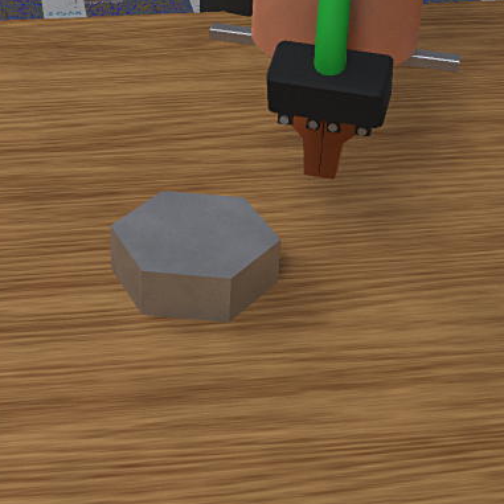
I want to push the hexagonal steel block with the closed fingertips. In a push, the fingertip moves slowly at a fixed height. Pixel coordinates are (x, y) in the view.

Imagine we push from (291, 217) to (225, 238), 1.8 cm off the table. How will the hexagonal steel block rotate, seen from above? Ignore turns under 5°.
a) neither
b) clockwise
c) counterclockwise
a
